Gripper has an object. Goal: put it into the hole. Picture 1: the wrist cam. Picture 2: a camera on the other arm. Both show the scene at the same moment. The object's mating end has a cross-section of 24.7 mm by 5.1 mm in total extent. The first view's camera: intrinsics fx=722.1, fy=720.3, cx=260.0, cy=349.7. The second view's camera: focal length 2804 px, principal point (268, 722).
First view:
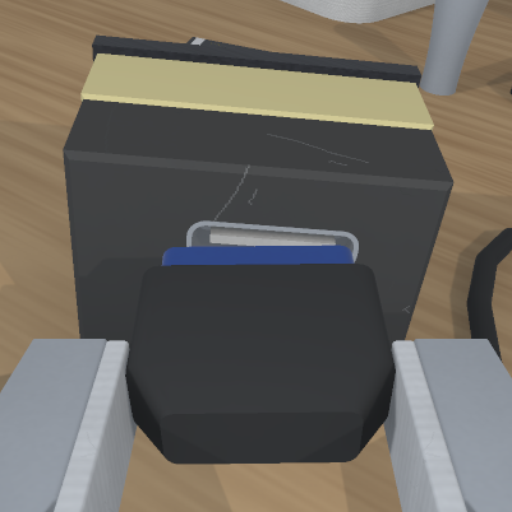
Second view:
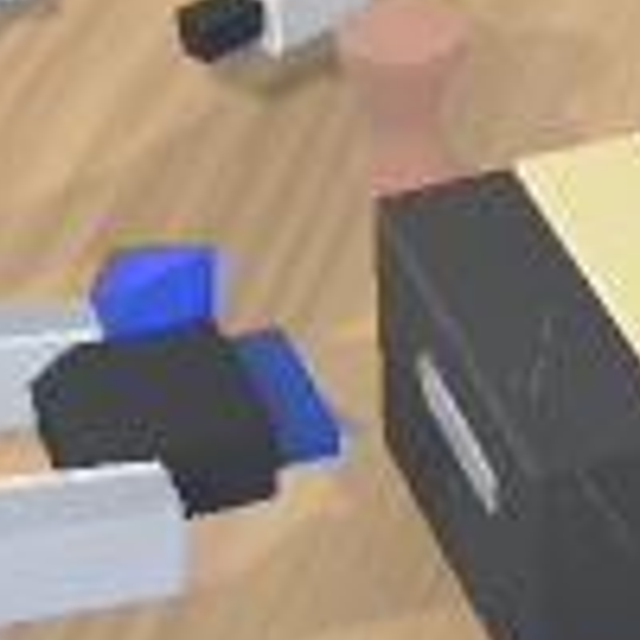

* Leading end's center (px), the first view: (257, 261)
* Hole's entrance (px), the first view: (272, 246)
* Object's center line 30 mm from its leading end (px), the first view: (261, 433)
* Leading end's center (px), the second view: (309, 388)
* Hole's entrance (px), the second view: (457, 431)
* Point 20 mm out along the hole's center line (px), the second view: (295, 470)
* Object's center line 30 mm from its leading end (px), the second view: (57, 447)
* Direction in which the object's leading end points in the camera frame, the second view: [0.96, -0.24, 0.16]
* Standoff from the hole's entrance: 16.8 mm
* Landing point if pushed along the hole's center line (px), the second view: (446, 356)
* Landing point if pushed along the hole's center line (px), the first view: (256, 195)
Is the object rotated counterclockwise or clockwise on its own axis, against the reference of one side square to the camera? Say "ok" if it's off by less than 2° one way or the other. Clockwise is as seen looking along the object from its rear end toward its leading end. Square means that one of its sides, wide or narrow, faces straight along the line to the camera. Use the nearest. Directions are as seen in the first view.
ok
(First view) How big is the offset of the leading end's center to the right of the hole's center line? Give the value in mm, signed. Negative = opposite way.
-2.2
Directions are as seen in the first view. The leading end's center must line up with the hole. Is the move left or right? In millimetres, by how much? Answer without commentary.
Right, 2.2 mm
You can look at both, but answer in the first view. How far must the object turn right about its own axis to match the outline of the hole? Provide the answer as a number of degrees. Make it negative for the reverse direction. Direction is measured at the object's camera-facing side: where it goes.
+6
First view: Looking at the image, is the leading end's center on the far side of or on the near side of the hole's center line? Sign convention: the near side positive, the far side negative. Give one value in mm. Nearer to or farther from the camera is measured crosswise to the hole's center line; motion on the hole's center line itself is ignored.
+9.1
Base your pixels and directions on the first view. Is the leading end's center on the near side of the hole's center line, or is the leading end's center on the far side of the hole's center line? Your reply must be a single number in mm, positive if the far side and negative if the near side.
-9.1
